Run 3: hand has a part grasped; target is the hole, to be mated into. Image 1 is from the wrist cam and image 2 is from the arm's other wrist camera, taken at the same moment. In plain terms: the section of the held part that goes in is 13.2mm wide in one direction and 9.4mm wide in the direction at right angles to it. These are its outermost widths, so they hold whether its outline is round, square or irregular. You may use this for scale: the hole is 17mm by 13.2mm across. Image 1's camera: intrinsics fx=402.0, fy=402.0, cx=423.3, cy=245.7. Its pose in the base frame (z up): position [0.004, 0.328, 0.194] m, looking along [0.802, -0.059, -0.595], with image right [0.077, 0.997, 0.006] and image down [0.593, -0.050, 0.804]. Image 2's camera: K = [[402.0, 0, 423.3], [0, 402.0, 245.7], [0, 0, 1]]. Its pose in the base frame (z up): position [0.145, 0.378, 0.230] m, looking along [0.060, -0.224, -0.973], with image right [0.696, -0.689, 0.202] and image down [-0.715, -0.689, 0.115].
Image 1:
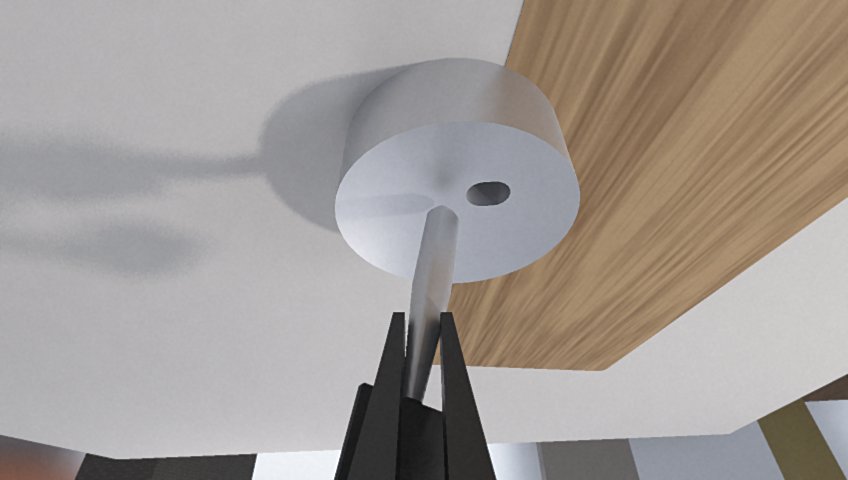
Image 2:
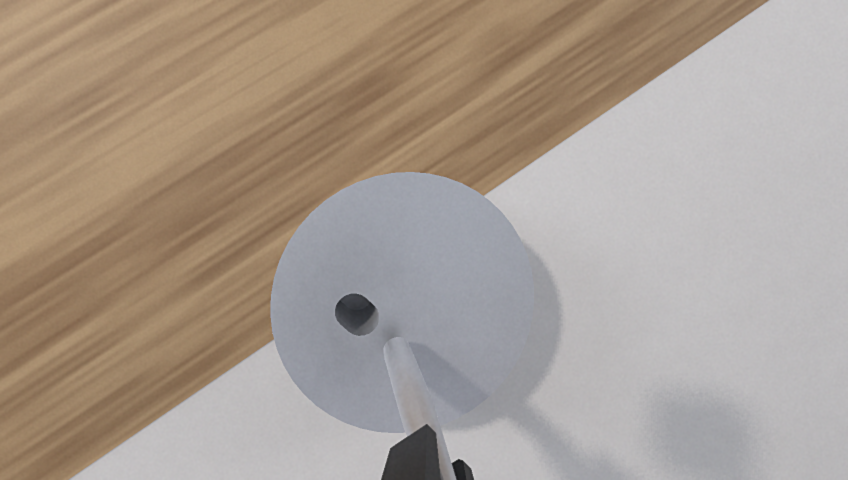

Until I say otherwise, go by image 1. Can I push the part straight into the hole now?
No. Tilt the part's tail end 8.5° right and 5.7° farther from the camera, pivoting on its leading end. Turn it 35.2° counterclockwise, as seen from its tail end. Move the part 17 mm right. Then push it straight in.
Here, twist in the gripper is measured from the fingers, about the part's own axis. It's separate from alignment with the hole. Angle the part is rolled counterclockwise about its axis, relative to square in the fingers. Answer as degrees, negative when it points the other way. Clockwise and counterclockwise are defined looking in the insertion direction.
-31.1
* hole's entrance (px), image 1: (488, 194)
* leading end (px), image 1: (444, 212)
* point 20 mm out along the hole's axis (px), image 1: (493, 235)
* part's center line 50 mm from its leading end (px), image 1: (424, 327)
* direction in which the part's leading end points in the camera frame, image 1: [0.15, -0.75, 0.65]
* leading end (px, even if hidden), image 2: (395, 347)
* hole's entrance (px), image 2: (357, 314)
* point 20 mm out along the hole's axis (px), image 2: (359, 332)
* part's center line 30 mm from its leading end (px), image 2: (414, 401)
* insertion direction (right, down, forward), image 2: [-0.20, -0.11, 0.97]
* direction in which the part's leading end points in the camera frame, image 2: [-0.24, -0.28, 0.93]
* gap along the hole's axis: 7 mm
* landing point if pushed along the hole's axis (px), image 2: (393, 341)
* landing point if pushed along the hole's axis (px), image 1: (444, 199)
